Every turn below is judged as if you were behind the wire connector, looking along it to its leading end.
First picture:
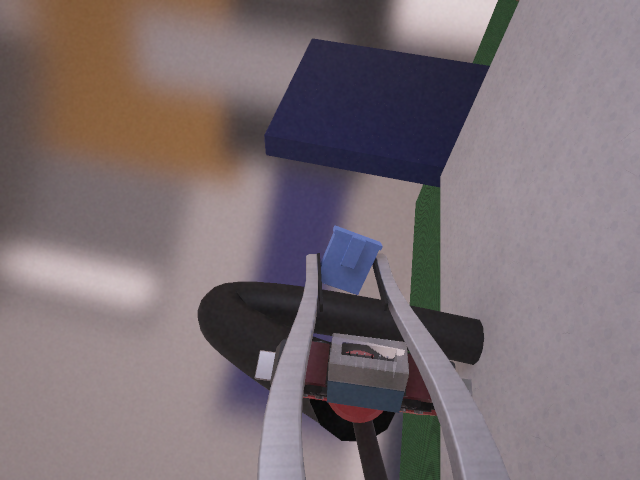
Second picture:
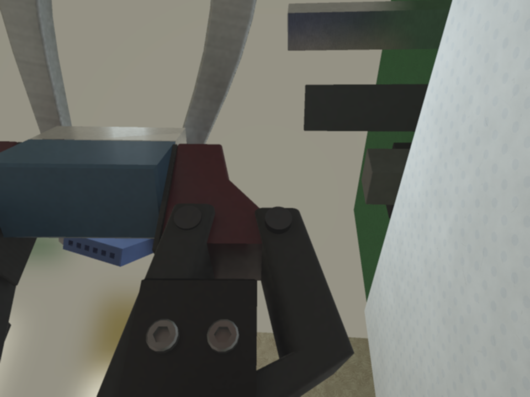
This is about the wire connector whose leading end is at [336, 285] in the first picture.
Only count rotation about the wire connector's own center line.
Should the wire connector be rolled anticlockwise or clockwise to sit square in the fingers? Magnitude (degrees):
1° anticlockwise
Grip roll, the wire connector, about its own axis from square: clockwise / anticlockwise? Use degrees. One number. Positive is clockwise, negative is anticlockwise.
1
